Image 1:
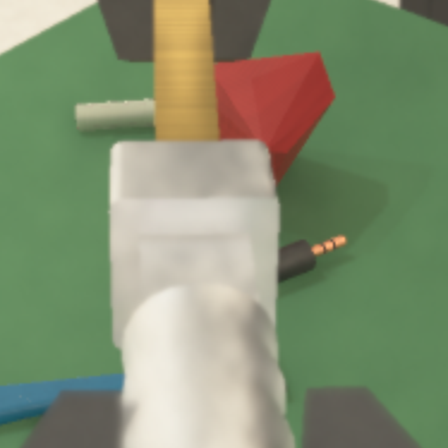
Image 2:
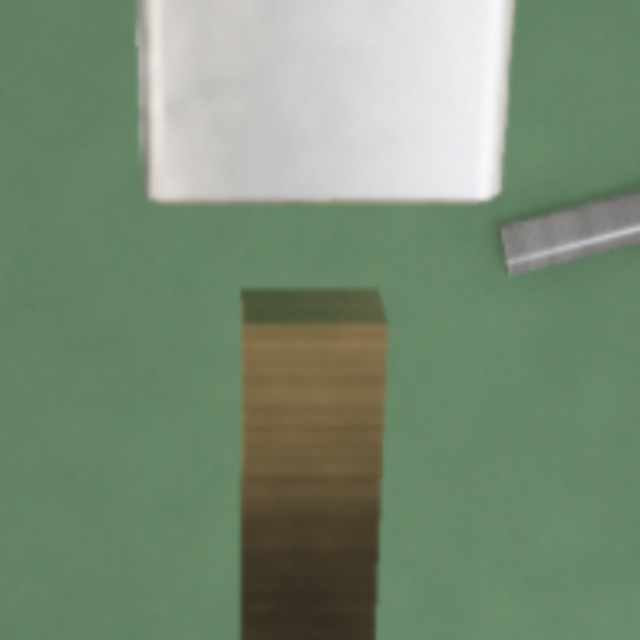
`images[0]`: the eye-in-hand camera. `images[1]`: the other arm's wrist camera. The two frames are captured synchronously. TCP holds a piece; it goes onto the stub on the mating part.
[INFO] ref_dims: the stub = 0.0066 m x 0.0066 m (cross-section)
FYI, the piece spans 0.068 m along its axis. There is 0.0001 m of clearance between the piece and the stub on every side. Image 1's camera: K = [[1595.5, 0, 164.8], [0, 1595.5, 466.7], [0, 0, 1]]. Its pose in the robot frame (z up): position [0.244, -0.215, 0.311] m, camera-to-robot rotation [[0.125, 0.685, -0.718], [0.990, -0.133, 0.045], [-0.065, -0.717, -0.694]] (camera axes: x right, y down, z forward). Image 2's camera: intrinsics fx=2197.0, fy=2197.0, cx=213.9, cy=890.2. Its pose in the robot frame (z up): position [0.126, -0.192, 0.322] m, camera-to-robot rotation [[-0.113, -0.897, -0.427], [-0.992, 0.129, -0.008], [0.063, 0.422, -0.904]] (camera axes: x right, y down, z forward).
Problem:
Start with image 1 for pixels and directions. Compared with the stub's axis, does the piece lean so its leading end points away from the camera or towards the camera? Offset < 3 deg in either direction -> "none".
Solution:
Away
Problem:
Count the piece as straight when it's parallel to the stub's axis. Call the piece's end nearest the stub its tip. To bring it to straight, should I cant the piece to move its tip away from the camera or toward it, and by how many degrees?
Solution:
Tip toward the camera, 7°
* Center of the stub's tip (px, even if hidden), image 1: [187, 176]
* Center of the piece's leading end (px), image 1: [189, 213]
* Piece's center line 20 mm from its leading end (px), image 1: [196, 303]
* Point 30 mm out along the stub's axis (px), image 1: [195, 345]
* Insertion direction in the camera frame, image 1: [-0.01, -0.64, 0.77]
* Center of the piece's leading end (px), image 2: [315, 147]
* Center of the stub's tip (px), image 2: [312, 305]
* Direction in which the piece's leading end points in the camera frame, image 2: [0.01, 0.80, 0.60]
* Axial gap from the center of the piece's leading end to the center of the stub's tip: 7.1 mm
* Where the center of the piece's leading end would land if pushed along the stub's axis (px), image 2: [312, 305]
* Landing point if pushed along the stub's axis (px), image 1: [187, 177]
